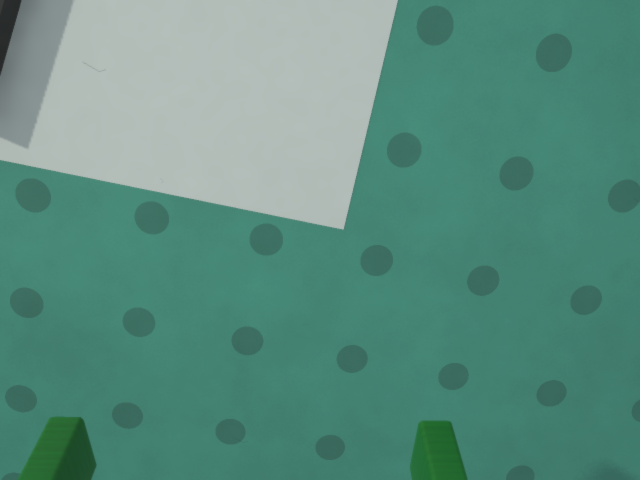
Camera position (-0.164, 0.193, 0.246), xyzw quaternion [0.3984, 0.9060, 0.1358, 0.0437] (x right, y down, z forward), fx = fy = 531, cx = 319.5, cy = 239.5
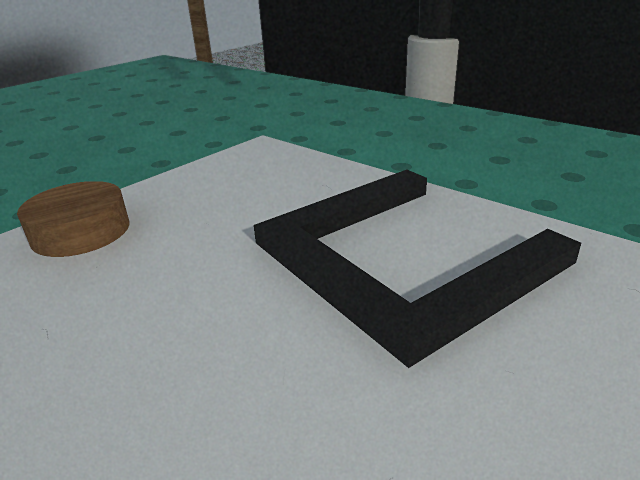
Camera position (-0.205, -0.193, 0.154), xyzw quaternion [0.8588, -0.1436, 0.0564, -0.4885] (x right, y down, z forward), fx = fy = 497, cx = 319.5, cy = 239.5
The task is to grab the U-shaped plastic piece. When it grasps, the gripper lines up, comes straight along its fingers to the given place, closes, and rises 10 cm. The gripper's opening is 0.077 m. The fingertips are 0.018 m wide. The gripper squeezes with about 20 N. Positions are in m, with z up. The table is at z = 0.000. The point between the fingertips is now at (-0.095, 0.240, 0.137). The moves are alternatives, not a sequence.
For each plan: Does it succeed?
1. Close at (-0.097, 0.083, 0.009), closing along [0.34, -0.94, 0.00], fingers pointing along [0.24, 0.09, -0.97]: Yes.
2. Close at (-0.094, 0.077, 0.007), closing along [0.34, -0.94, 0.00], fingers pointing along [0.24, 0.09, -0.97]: Yes.
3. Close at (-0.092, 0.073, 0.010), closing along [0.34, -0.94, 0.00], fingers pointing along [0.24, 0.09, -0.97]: Yes.
